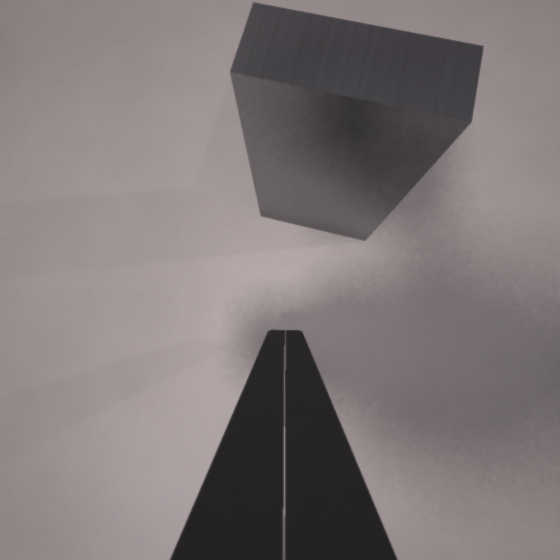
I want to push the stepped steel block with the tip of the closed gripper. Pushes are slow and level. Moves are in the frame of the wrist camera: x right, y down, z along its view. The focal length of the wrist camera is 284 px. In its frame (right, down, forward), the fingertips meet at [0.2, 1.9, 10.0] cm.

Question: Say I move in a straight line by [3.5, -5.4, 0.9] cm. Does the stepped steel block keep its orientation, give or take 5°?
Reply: No.

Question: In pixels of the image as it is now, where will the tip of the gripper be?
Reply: [377, 189]

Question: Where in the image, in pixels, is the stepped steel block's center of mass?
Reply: [333, 145]

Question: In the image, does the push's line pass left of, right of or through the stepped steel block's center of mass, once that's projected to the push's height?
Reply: Right of it

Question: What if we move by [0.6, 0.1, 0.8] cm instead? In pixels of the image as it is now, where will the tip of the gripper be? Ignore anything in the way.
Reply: [300, 331]

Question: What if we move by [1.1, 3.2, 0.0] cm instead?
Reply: [316, 424]

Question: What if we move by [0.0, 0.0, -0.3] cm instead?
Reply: [285, 335]

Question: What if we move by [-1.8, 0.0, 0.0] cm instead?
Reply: [233, 334]

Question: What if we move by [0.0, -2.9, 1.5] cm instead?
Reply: [284, 253]
